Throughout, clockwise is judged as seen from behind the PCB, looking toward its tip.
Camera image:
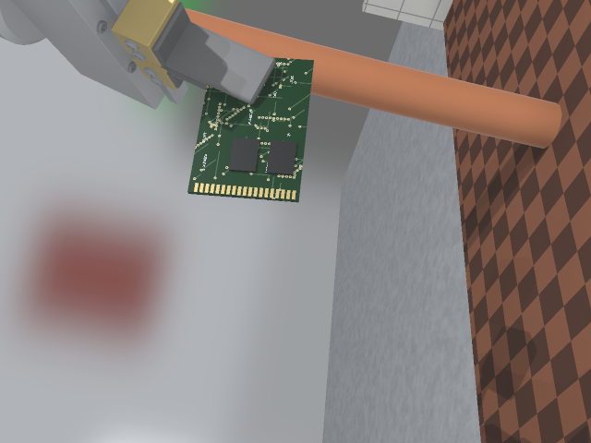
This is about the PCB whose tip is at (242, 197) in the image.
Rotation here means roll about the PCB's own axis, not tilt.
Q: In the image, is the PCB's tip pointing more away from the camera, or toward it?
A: toward
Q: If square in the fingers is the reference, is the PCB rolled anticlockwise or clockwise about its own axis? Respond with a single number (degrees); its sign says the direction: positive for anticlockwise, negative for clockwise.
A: 3
